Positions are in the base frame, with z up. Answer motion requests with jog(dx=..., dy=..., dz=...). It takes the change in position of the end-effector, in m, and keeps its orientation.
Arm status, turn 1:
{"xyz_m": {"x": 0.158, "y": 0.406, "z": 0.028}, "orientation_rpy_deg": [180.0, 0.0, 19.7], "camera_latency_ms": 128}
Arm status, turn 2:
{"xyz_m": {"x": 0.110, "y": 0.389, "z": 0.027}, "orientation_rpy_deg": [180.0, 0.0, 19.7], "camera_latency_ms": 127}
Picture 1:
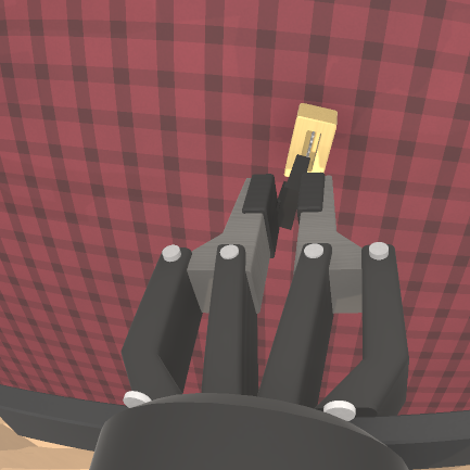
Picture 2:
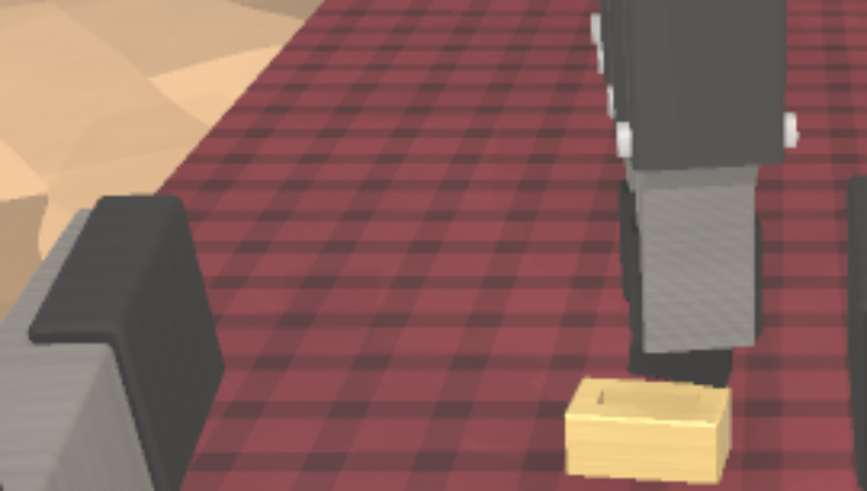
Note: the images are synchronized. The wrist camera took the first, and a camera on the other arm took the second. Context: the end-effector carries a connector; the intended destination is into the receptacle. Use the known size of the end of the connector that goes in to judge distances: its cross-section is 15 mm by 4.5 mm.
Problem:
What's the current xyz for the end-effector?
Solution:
{"x": 0.110, "y": 0.389, "z": 0.027}
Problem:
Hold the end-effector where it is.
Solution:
jog(dx=0.000, dy=0.000, dz=0.000)
